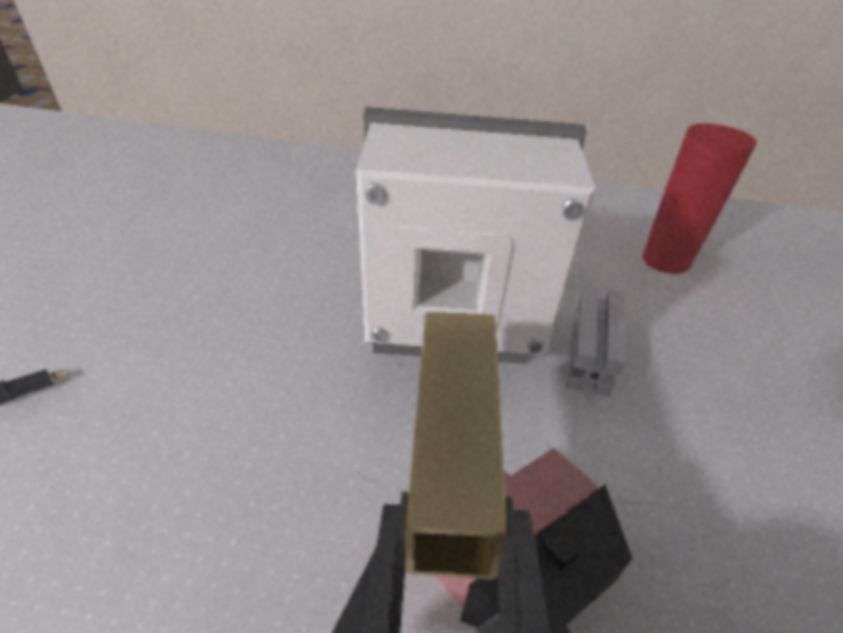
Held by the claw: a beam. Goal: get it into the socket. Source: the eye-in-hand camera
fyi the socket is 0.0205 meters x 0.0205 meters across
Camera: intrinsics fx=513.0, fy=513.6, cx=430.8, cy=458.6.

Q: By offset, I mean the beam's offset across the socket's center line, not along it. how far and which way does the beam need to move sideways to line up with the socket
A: 3 mm left

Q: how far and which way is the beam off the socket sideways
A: 3 mm right

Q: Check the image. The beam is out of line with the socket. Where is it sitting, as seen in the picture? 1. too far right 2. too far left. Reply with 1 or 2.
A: 1
